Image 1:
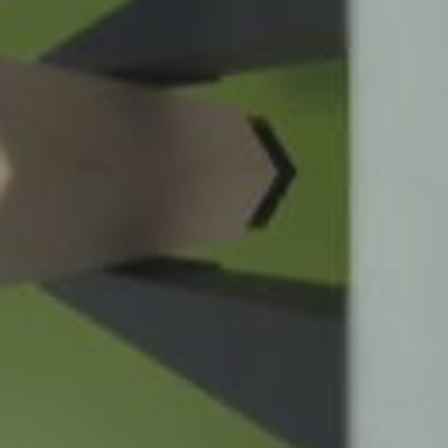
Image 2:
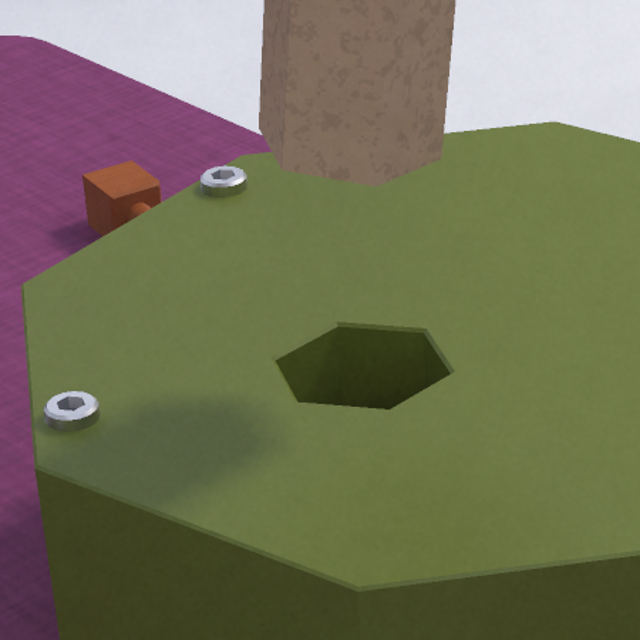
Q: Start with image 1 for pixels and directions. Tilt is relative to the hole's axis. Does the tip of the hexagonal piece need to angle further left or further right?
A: Further left
